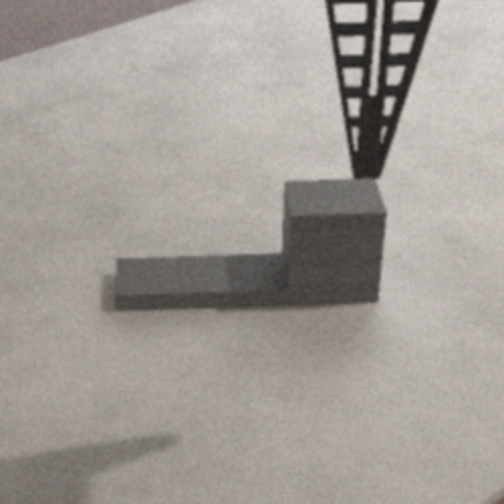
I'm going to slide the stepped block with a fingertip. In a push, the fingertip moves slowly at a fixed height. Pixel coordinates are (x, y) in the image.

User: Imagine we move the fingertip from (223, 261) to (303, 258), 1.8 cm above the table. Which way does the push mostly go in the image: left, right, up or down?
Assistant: right

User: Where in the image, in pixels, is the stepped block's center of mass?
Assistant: (296, 252)

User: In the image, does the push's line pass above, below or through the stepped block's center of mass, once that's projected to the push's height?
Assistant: Through it

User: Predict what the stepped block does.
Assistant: It slides along with almost no turn.
